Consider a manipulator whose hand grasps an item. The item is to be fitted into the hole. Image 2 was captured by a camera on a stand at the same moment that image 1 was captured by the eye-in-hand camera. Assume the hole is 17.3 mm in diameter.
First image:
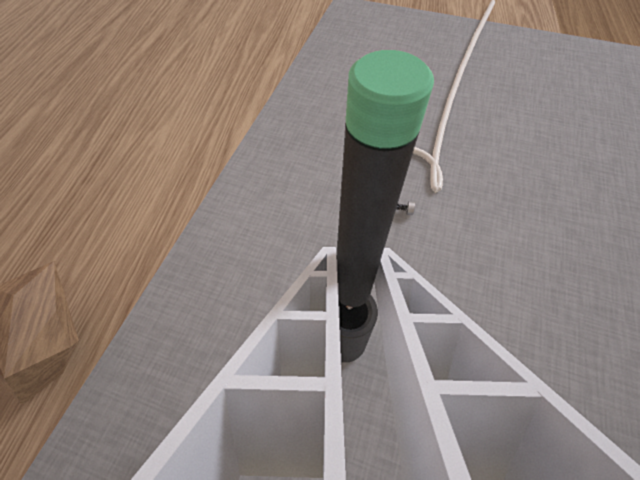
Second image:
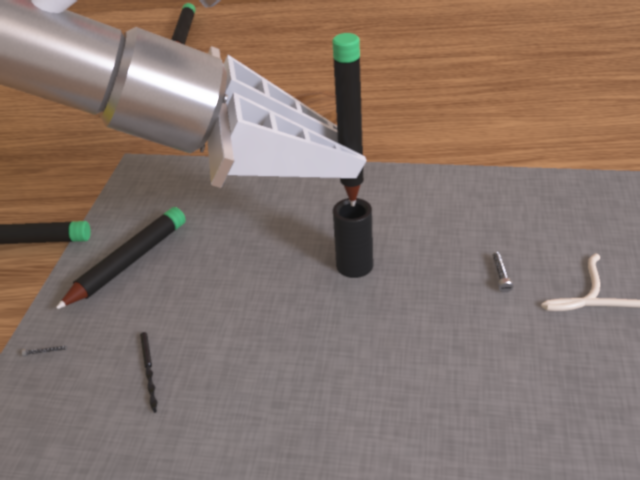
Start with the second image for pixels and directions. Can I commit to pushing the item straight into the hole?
Yes. It's lined up and straight, so guide it straight in.
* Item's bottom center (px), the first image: [349, 306]
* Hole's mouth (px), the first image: [350, 310]
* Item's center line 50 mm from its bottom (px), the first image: [358, 254]
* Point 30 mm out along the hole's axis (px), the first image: [355, 283]
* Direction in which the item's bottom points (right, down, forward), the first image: [0.01, 0.51, 0.86]
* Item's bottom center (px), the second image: [353, 205]
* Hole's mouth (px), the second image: [352, 209]
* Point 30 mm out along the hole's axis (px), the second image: [350, 171]
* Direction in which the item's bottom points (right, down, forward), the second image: [0.06, 0.77, 0.64]
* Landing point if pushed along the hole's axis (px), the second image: [353, 208]
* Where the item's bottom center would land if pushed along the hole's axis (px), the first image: [348, 308]
